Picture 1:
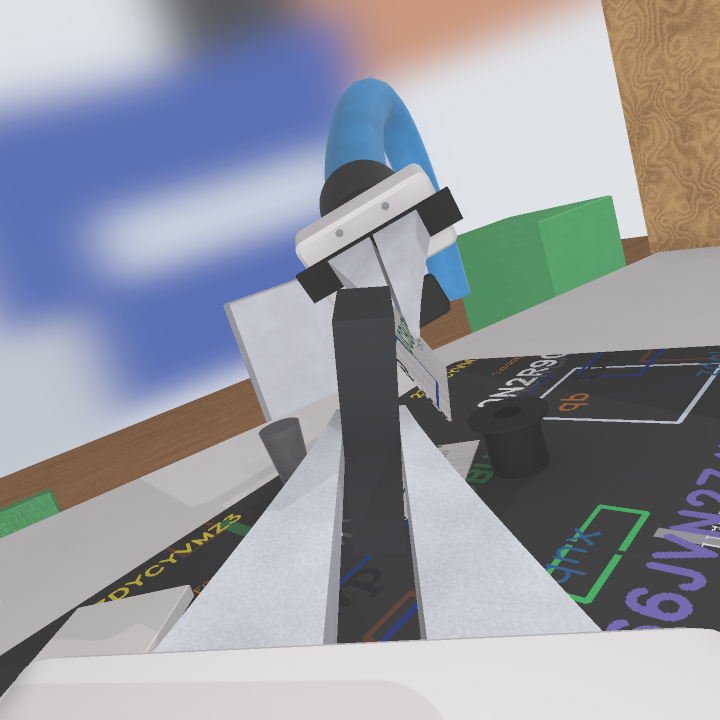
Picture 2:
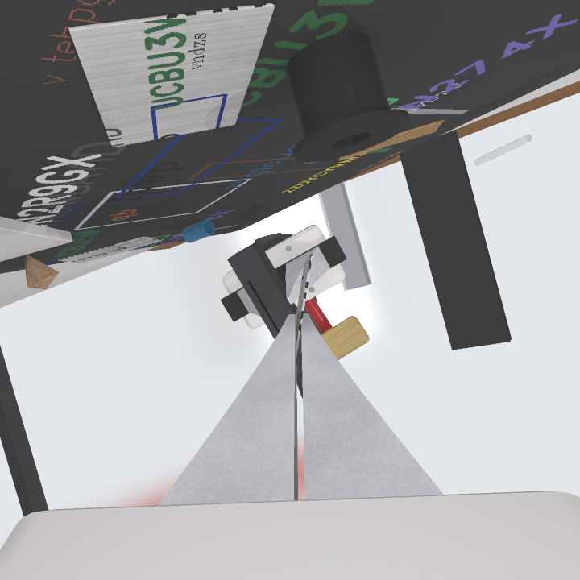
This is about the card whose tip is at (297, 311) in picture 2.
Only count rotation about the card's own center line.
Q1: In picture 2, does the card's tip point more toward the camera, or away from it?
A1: Away
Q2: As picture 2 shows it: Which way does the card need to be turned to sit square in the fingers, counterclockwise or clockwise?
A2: Counterclockwise
